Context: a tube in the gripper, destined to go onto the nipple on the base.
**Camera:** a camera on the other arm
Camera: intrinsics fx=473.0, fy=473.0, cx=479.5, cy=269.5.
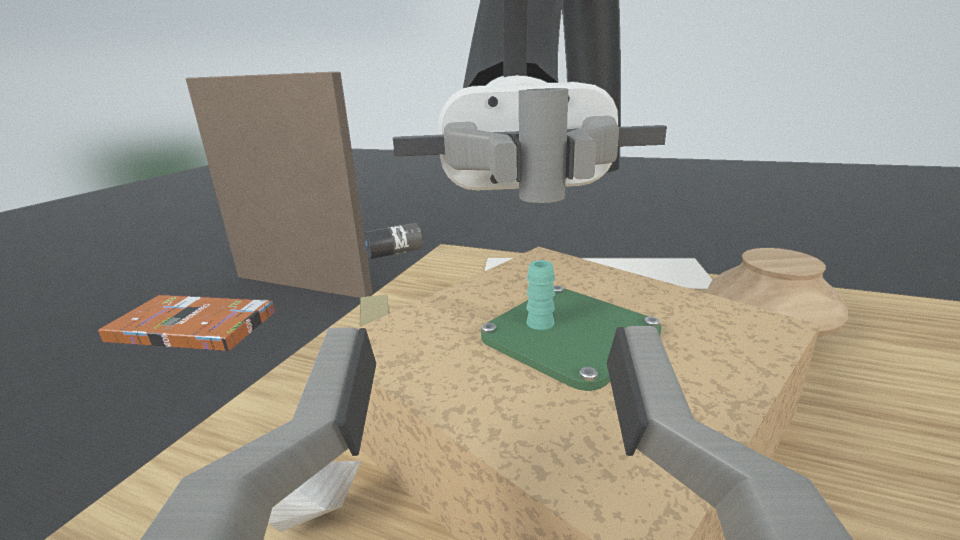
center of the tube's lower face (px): (542, 197)
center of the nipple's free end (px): (541, 264)
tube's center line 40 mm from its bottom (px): (543, 93)
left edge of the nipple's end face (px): (529, 264)
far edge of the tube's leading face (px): (542, 191)
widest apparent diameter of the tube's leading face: 46 px
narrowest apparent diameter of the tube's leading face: 12 px
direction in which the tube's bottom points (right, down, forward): [0.04, 0.92, 0.40]
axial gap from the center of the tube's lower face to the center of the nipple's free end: 30 mm
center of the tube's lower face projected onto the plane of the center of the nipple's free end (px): (541, 264)
